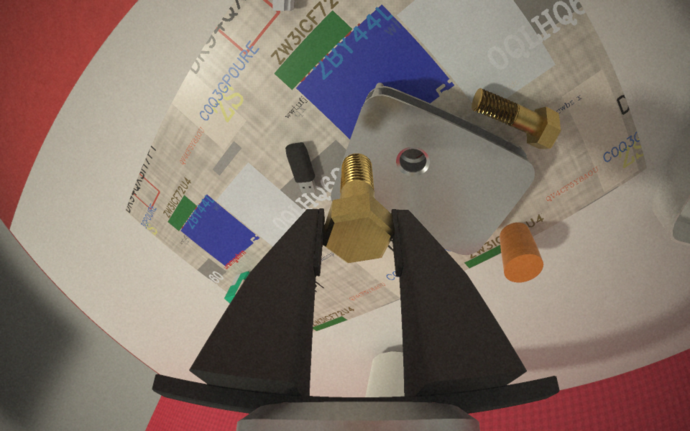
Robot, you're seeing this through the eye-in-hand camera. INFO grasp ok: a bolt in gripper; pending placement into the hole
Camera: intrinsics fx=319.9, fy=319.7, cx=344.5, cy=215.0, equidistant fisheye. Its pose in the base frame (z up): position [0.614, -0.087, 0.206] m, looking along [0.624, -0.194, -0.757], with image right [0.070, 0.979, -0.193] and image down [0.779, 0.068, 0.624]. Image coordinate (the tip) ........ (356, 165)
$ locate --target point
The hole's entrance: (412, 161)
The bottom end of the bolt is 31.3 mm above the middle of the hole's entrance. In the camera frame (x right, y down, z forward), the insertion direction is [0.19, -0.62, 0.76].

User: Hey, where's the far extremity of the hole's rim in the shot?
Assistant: (410, 173)

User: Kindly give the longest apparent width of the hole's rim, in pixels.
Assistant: 27 px

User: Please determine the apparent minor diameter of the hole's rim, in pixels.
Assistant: 24 px

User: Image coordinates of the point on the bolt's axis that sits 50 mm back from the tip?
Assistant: (357, 228)

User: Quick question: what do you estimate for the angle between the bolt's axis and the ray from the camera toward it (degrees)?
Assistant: 29.7 deg

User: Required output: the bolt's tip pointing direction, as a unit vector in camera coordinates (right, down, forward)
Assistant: [0.02, -0.62, 0.78]

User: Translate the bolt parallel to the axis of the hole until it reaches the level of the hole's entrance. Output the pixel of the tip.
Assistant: (365, 140)

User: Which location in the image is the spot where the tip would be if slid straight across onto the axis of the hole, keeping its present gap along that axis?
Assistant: (411, 190)

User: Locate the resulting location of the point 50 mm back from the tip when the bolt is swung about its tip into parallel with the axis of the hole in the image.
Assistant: (336, 228)

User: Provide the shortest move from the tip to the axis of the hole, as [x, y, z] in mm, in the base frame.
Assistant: [13.5, 29.3, 0.0]

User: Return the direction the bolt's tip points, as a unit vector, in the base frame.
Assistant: [0.00, -0.17, -0.98]

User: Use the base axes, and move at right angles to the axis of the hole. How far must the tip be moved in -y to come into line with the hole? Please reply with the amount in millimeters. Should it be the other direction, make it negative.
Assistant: -29

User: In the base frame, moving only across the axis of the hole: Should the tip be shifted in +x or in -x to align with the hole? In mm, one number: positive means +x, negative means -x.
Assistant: +13

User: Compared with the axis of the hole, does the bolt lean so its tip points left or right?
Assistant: left

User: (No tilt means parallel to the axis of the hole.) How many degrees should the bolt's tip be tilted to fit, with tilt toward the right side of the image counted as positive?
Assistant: 9.8°

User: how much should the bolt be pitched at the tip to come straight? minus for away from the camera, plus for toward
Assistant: +1.6°

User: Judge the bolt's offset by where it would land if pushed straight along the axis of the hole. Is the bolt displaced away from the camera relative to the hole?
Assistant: No
